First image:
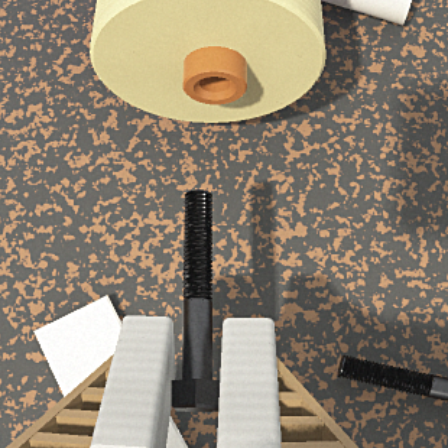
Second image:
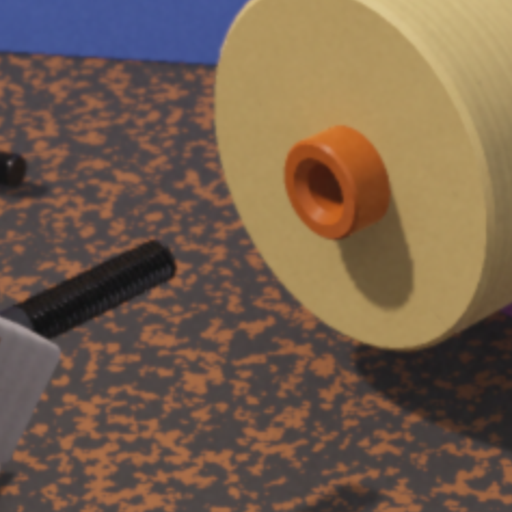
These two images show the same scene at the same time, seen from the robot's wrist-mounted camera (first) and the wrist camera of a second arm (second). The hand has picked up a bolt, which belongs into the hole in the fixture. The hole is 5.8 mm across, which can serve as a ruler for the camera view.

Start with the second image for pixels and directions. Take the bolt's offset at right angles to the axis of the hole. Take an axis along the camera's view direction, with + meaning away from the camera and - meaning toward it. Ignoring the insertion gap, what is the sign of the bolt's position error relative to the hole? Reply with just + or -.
+
